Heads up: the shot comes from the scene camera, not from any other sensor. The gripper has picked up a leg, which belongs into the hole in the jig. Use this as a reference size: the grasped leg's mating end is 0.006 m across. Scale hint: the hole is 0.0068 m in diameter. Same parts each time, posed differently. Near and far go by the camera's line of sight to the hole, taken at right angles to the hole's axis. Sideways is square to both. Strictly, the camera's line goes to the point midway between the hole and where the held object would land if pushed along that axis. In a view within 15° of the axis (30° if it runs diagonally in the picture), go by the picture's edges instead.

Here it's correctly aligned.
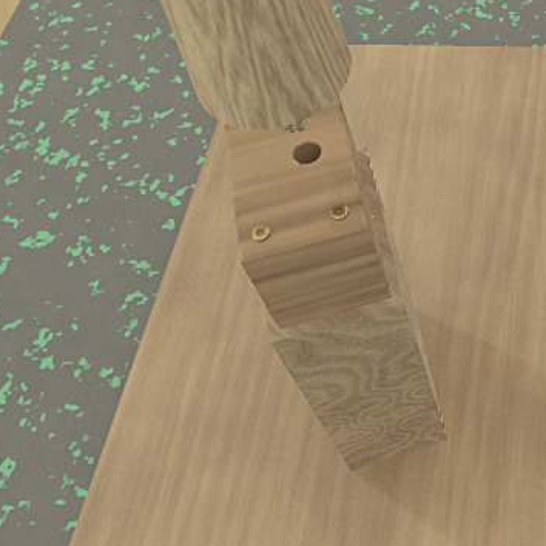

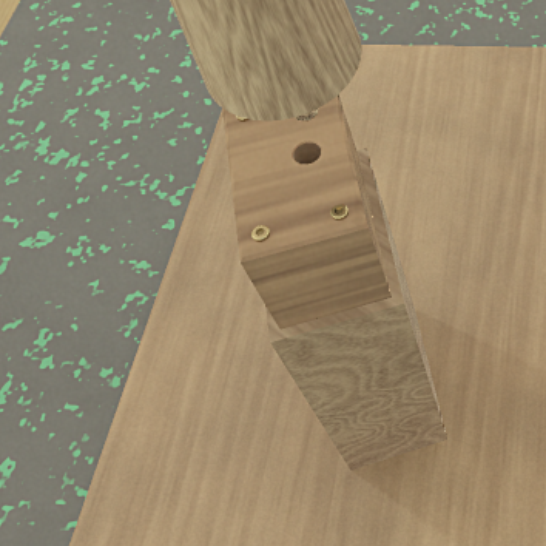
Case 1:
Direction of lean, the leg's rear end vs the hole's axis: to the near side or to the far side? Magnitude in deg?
near side, 2.1°

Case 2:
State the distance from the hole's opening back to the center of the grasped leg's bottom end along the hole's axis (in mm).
15 mm

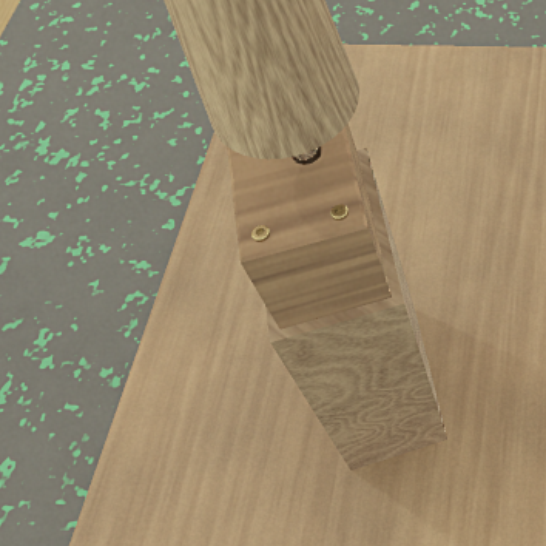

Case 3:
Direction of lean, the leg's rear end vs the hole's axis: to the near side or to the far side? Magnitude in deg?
0.0°

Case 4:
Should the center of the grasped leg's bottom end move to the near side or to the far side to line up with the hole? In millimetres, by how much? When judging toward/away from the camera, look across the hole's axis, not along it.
0 mm

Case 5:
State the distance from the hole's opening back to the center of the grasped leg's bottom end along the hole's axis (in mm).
1 mm

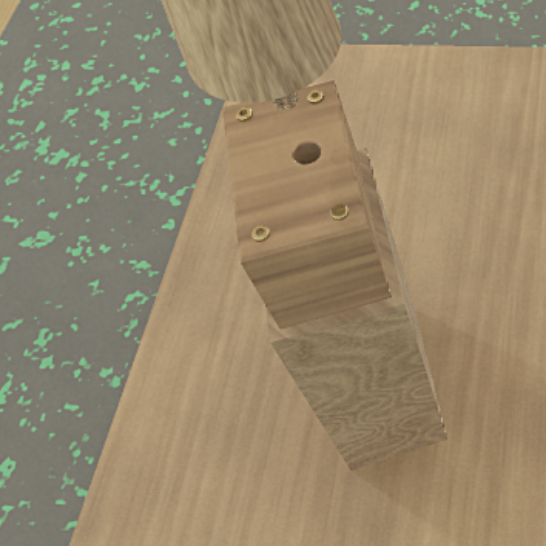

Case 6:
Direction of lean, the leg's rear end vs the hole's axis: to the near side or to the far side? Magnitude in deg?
0.0°

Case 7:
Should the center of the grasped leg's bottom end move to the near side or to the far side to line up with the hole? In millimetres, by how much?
near side, 6 mm

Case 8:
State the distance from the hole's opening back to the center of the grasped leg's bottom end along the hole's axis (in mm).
13 mm

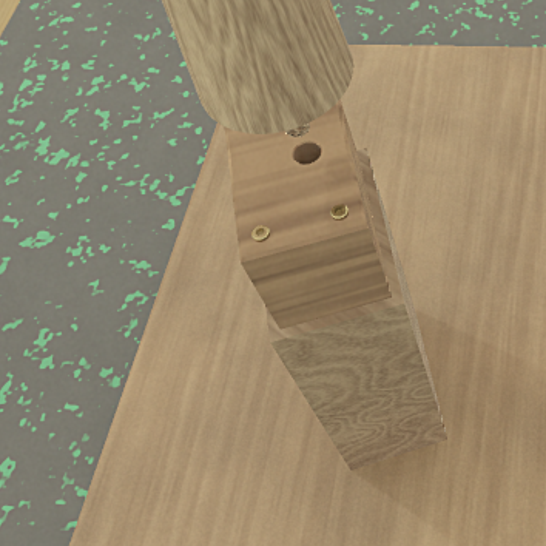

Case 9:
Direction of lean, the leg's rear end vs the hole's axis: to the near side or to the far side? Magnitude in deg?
far side, 0.1°

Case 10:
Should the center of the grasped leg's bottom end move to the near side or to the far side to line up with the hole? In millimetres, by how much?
0 mm

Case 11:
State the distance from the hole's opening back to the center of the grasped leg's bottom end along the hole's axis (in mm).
10 mm

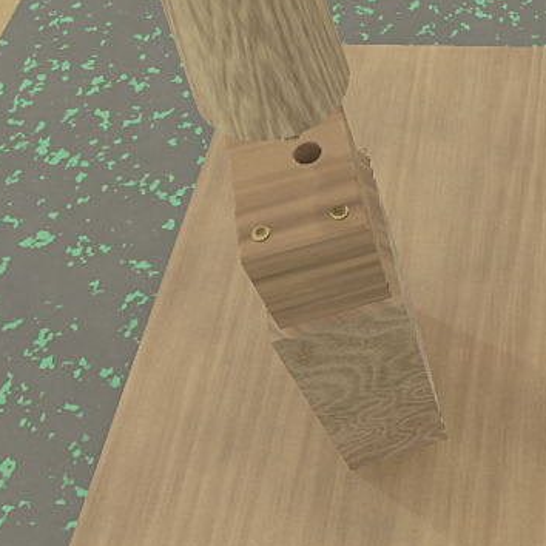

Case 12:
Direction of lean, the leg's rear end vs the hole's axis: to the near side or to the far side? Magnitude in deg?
near side, 2.5°

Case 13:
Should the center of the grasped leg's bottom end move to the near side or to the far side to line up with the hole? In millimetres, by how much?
near side, 1 mm

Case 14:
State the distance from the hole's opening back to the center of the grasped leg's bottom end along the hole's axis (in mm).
8 mm
